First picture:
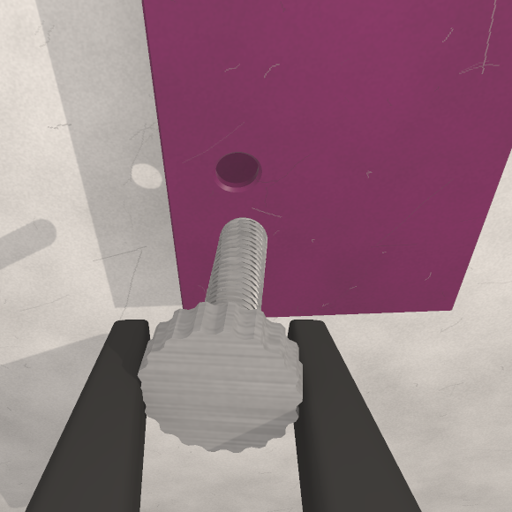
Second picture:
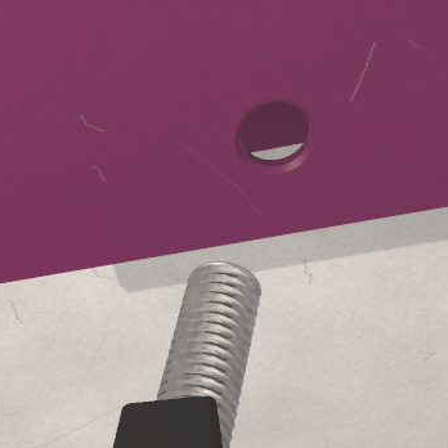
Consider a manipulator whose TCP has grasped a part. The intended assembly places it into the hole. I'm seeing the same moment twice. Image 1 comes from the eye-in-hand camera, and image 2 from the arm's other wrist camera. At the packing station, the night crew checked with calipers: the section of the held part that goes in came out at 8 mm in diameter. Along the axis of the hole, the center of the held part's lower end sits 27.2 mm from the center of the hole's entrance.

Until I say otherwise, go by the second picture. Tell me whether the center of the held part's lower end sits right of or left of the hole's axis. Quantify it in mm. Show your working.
Leading end at [224, 286], hole at [275, 138]
Gap along the axis ≈ 27.2 mm
Pushed straight in, it lands at [215, 147]
Its miss has a component of 60.3 px left
Scale that way ≈ 8.18 px/mm
Offset = 60.3 / 8.18 = 7.4 mm
=> 7.4 mm left
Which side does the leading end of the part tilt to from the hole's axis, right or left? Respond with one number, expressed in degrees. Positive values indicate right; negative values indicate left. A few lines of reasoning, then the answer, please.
Leading end at [224, 286]
10 mm back along its center line: [207, 361]
If it were straight, that would be at [229, 351]
The difference has a component of 23.7 px left
At about 10.26 px/mm, that's 23.7 / 10.26 = 2.3 mm
Its back end leans asin(2.3 / 10) = 13° that way, so its leading end points right
=> 13
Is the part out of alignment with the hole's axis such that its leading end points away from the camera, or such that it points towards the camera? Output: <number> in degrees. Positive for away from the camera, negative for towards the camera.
-7
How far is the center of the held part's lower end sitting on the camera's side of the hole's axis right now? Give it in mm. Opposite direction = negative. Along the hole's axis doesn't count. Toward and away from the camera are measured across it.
-0.1
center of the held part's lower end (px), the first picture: [243, 237]
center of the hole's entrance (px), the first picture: [237, 172]
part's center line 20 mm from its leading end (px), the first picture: [232, 309]
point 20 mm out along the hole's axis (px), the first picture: [241, 240]
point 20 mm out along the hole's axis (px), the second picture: [290, 235]
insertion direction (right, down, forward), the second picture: [0.00, -0.75, 0.66]
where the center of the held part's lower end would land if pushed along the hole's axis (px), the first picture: [237, 141]
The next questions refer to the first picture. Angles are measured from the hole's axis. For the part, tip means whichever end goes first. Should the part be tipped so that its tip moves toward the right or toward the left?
Its tip should move toward the left.
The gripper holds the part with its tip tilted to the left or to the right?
The tip is tilted to the right.
